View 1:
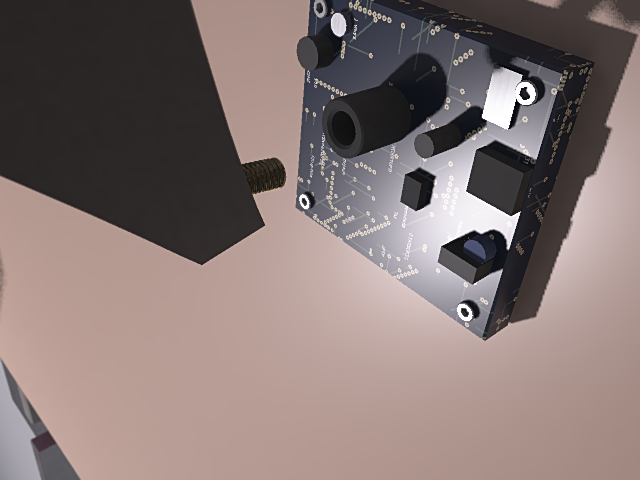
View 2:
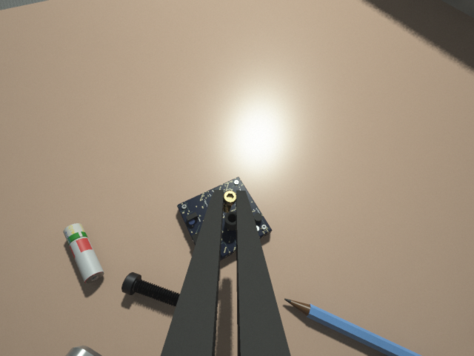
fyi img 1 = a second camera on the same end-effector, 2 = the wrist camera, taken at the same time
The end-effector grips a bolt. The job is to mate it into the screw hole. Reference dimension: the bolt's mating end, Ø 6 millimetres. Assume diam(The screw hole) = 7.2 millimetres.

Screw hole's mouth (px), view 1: (341, 129)
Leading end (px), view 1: (278, 173)
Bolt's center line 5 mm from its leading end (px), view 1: (254, 177)
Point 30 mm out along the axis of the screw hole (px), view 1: (216, 168)
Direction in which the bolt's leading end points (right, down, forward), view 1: [0.80, -0.23, 0.55]
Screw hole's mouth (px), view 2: (232, 218)
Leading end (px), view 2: (226, 209)
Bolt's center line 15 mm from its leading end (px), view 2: (228, 201)
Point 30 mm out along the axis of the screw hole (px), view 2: (232, 203)
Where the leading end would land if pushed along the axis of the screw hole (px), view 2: (226, 218)
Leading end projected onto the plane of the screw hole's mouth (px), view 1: (354, 146)
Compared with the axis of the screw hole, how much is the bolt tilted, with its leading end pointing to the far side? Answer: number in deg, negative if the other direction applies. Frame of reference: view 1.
-3
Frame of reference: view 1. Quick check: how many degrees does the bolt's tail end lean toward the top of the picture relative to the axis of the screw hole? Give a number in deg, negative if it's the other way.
6
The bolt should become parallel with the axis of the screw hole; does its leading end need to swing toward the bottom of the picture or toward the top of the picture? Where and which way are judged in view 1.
Up
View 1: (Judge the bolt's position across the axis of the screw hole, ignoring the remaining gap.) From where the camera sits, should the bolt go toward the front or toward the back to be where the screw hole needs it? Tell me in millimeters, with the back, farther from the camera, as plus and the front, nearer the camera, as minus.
+2.2 mm
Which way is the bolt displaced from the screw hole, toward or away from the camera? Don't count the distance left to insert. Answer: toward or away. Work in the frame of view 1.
toward
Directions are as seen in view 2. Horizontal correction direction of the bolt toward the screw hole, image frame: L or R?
R
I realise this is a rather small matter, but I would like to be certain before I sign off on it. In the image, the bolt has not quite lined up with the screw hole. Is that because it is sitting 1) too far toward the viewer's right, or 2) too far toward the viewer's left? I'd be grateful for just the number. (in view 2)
2
